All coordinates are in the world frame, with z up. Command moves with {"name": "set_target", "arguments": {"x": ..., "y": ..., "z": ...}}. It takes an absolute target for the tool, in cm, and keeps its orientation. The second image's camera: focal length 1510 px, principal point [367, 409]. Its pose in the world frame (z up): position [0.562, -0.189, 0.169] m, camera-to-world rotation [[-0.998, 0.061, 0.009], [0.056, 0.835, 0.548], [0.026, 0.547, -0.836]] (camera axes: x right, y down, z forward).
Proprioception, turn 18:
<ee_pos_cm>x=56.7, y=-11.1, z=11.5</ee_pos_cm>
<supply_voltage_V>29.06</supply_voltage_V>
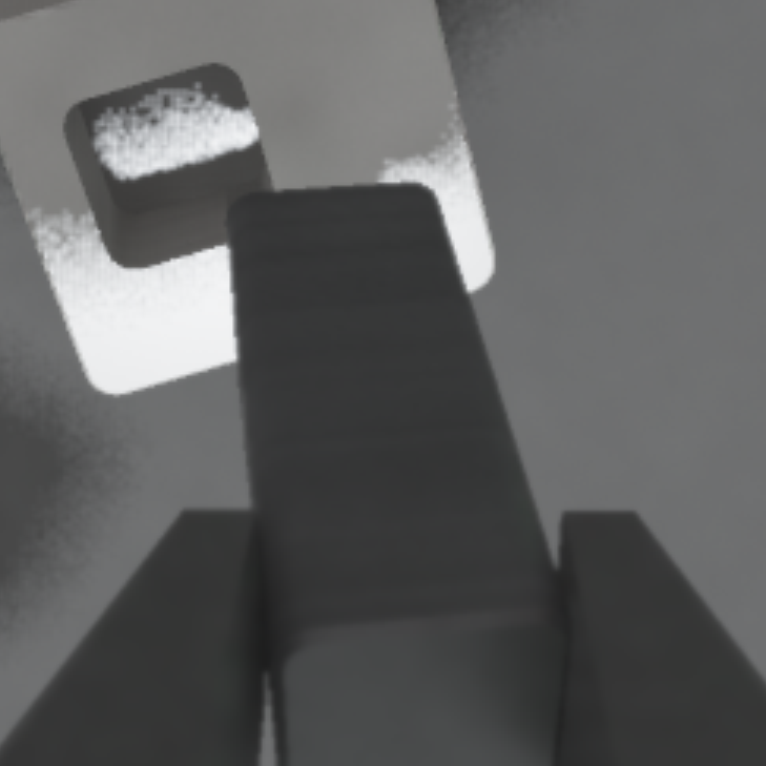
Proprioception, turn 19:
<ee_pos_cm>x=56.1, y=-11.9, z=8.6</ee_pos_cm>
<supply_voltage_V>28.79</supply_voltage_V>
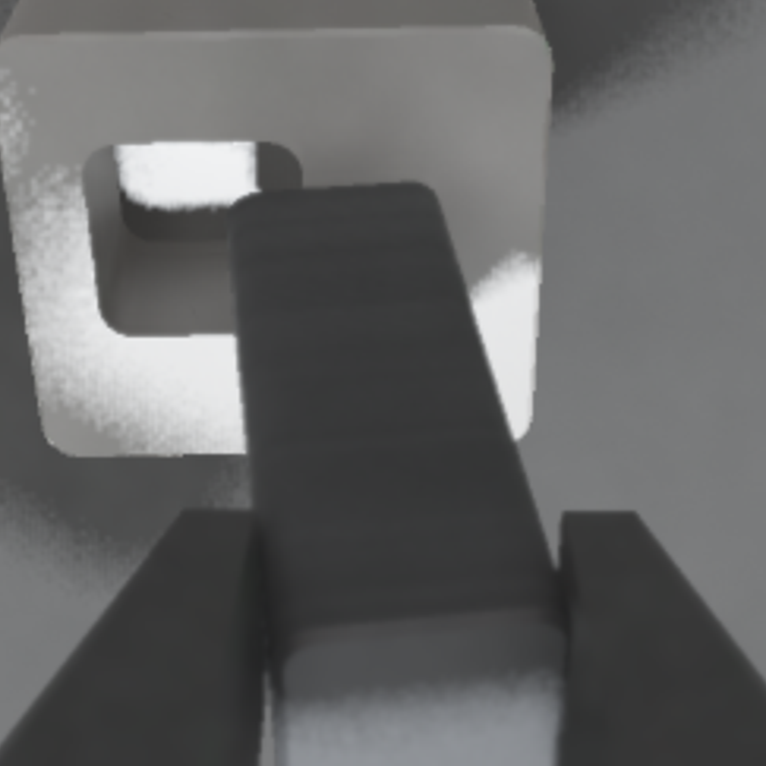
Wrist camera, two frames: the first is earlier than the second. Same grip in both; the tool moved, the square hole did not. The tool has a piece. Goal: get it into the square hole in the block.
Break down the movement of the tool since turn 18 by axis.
x=-0.6, y=-0.8, z=-2.9
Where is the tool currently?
x=56.1, y=-11.9, z=8.6
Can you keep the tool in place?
{"name": "set_target", "arguments": {"x": 56.1, "y": -11.9, "z": 8.6}}
